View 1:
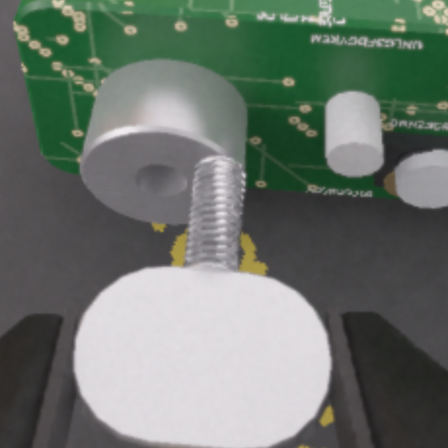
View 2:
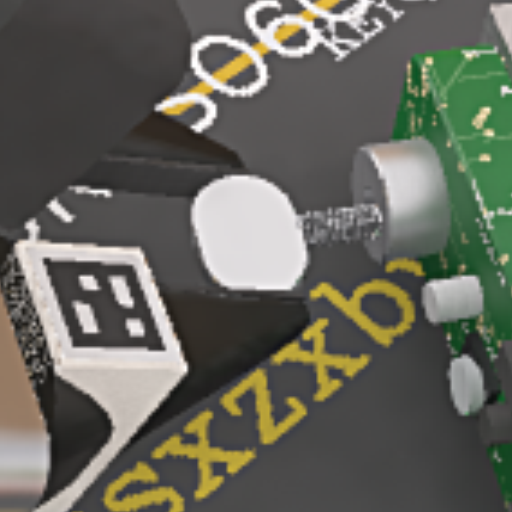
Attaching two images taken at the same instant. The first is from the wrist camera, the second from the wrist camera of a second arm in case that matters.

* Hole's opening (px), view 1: [160, 180]
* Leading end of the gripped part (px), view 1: [220, 170]
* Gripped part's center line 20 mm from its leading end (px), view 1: [200, 377]
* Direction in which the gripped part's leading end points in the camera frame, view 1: [0.08, -0.68, 0.73]
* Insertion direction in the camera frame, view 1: [0.08, -0.68, 0.73]
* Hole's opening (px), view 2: [369, 204]
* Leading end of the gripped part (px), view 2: [375, 220]
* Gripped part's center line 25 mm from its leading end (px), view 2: [202, 247]
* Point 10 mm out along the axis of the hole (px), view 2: [303, 215]
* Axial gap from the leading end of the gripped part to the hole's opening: 1.8 mm
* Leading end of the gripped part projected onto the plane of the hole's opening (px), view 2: [387, 218]
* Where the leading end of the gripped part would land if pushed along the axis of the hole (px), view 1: [221, 155]
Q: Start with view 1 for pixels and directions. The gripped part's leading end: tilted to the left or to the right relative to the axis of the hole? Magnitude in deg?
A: 0.0°
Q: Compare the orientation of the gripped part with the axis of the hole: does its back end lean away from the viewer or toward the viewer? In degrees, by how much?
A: 0.0°
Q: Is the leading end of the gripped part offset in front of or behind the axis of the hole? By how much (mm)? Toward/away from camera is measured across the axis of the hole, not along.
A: In front, 5.5 mm
